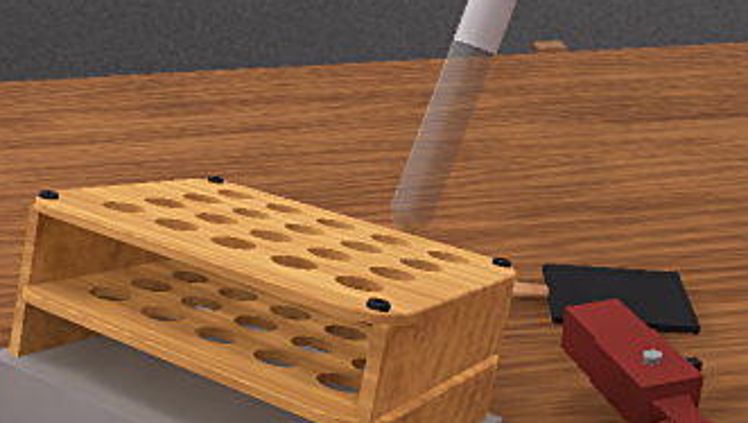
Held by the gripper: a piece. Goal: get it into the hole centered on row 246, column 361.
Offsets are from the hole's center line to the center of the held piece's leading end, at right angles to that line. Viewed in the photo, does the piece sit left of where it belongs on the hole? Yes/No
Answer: No
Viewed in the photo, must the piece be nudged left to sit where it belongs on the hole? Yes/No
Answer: Yes
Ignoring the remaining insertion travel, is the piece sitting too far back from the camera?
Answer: No.
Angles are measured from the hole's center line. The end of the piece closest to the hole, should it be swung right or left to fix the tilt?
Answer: It should be swung right.
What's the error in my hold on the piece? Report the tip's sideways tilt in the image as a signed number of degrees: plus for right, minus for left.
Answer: -10°
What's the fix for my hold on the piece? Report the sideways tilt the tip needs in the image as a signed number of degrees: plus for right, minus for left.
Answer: 10°
